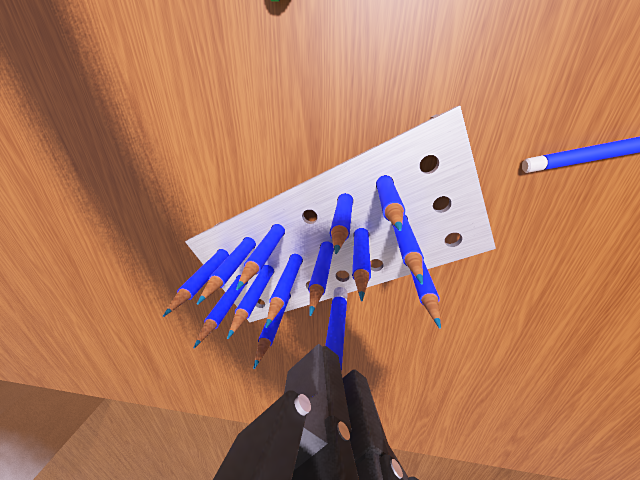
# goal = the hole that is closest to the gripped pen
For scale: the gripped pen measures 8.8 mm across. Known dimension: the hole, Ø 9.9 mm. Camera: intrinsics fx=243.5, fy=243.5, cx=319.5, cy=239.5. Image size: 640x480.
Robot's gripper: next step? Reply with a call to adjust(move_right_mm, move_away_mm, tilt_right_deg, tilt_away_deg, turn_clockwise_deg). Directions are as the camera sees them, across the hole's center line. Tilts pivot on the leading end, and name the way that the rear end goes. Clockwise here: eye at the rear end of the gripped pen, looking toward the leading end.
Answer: adjust(0.1, 0.1, 0, 0, 0)
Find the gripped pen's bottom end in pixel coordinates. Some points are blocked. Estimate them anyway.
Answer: (340, 291)
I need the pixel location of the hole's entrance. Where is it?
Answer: (342, 276)
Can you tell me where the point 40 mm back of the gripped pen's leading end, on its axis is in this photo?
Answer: (334, 343)
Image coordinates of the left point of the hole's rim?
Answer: (335, 275)
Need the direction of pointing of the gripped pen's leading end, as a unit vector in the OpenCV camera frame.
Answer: [0.15, -0.46, 0.88]
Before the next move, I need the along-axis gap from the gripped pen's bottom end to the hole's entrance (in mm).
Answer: 17 mm
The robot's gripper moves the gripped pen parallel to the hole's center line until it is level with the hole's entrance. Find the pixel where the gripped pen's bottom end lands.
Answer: (342, 276)
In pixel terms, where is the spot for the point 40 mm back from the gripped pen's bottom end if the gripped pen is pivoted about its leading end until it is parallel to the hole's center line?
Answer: (334, 343)
